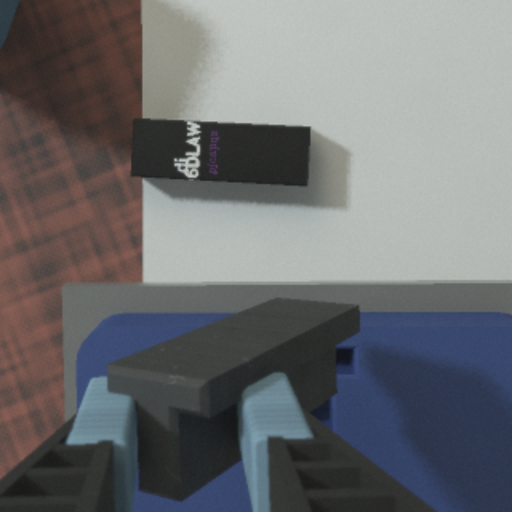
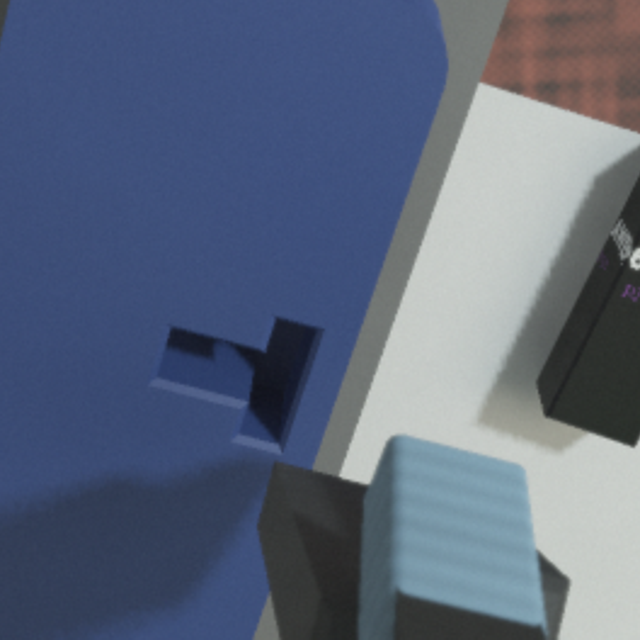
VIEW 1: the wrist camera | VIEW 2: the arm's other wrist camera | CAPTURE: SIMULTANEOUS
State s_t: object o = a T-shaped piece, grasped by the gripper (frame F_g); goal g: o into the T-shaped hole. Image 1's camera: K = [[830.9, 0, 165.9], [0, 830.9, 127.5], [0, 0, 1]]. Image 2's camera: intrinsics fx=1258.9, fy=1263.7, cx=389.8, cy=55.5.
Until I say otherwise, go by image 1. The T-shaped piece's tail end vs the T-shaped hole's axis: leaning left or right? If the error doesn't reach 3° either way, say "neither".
Left
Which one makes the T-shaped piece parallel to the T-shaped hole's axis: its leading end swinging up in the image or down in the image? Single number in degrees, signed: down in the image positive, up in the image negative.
1
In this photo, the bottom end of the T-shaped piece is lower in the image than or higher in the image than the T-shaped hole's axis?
Higher
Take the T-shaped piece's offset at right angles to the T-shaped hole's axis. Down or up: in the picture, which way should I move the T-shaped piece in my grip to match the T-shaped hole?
down
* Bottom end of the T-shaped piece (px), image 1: (320, 344)
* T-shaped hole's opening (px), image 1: (314, 390)
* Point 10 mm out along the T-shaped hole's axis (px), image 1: (316, 402)
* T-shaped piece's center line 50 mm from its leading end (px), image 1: (215, 402)
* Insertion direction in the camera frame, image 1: [0.12, 0.01, 0.99]
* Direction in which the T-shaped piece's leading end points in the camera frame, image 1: [0.56, -0.01, 0.83]
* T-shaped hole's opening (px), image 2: (230, 373)
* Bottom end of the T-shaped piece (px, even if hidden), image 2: (339, 510)
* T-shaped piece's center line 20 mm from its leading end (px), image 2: (356, 543)
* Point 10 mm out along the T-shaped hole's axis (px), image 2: (223, 410)
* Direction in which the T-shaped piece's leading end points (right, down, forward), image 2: [-0.15, 0.14, 0.98]
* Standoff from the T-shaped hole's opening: 25.4 mm
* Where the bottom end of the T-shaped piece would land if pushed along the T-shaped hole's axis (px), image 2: (341, 406)
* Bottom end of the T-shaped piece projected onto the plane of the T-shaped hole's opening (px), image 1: (314, 321)
